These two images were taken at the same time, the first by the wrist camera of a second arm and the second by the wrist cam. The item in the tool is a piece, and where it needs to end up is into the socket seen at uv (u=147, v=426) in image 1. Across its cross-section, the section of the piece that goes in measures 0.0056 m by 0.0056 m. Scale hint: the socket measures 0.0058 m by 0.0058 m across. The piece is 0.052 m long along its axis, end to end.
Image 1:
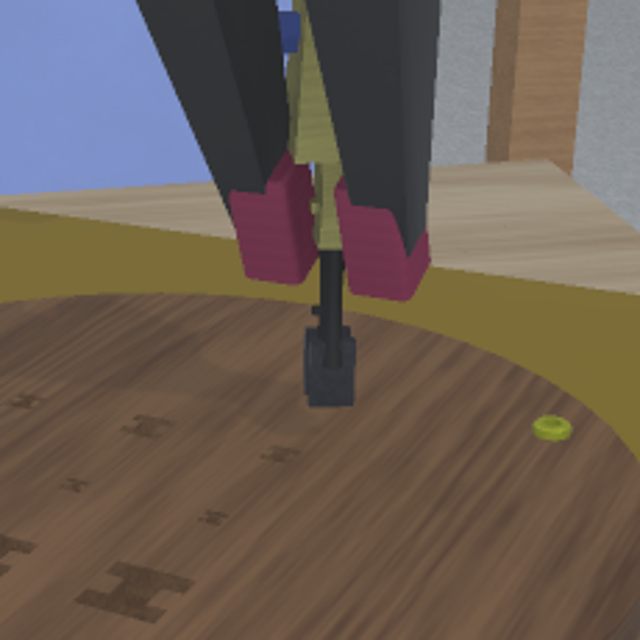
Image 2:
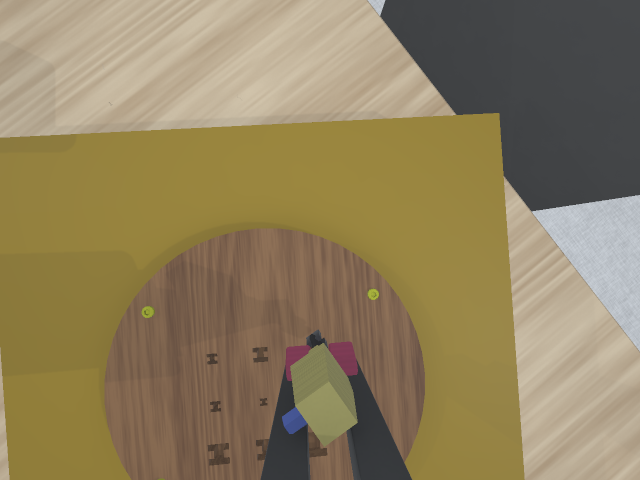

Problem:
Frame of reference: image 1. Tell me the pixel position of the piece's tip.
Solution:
(327,398)

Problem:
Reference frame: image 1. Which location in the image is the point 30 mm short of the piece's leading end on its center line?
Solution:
(335,165)

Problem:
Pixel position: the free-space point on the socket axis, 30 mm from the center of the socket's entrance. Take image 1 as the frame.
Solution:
(142,206)

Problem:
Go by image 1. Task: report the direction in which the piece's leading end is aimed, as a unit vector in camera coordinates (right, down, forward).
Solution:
[0.06, 0.90, 0.43]

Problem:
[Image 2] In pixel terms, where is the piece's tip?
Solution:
(316,339)

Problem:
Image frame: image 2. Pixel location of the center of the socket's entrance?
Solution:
(260,354)

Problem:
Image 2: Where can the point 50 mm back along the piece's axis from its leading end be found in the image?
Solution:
(325,408)

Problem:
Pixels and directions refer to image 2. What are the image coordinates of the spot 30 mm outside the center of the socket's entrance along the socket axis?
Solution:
(246,390)

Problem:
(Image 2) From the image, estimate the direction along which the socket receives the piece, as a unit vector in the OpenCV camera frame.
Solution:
[-0.05, 0.00, 1.00]

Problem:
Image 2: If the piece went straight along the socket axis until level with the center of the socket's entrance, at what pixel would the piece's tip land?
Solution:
(315,334)

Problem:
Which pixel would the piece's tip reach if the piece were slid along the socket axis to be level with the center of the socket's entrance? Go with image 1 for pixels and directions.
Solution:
(326,441)

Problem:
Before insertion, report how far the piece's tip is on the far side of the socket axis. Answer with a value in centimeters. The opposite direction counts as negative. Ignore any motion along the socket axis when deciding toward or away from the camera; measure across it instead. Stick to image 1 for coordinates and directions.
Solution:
-0.42

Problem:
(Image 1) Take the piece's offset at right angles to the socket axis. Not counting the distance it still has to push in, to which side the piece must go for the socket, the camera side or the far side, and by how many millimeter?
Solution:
To the far side, 4.2 mm.

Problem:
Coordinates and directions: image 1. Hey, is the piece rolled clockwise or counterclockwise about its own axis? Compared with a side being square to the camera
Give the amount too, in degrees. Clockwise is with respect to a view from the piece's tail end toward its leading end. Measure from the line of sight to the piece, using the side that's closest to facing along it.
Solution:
Unclear from this view: probably between 11° clockwise and 19° counterclockwise. A closer look or another angle would help.

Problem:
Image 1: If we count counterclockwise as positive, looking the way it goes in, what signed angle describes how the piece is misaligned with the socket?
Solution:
31°

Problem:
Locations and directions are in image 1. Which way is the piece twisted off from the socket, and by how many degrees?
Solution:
Counterclockwise, 31°

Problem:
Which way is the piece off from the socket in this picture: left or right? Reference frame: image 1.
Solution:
right

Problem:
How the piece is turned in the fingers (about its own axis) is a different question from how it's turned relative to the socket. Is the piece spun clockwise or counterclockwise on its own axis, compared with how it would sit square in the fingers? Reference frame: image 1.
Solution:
Counterclockwise

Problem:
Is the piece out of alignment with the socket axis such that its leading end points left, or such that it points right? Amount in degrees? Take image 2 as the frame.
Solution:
0°
